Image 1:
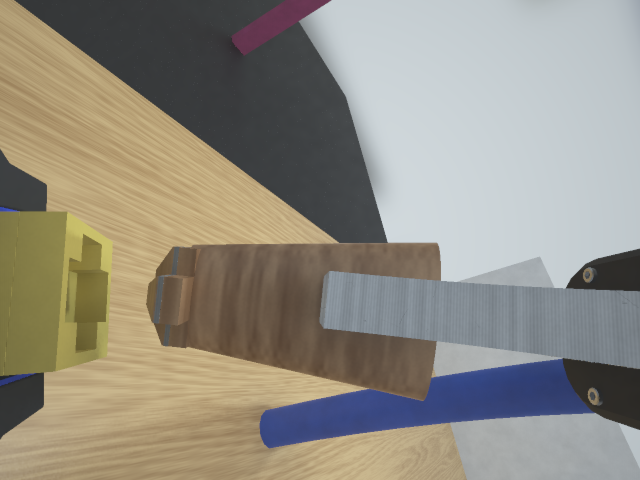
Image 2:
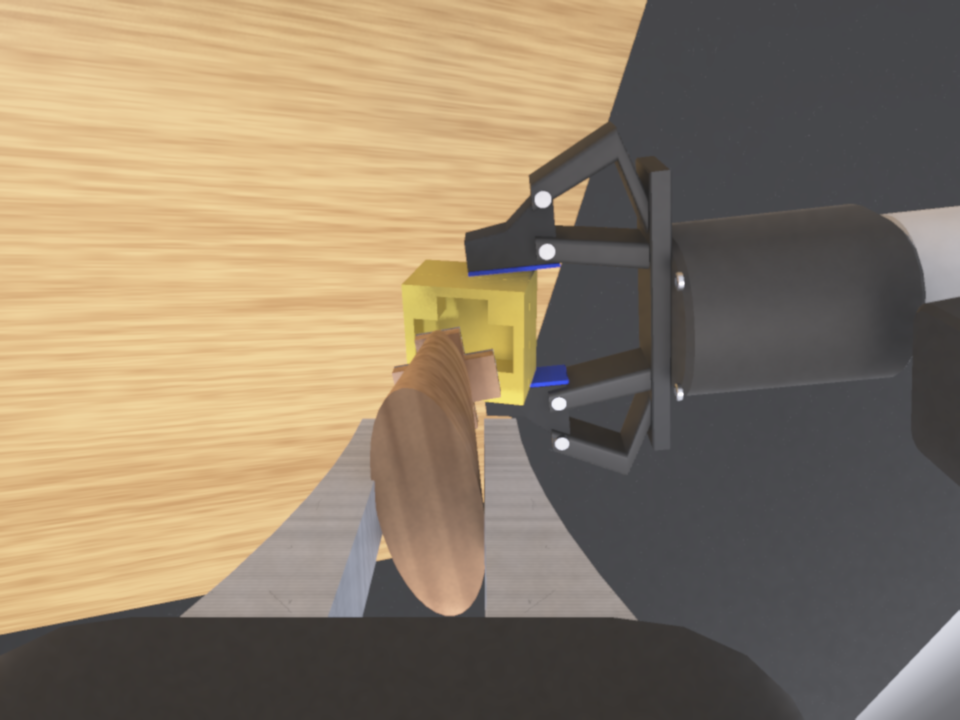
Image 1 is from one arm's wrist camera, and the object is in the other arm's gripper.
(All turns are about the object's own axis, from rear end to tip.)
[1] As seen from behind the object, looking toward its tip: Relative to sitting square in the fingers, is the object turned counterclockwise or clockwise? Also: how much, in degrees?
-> 10 degrees counterclockwise
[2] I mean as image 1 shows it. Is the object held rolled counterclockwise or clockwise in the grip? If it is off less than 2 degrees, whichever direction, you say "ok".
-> Counterclockwise
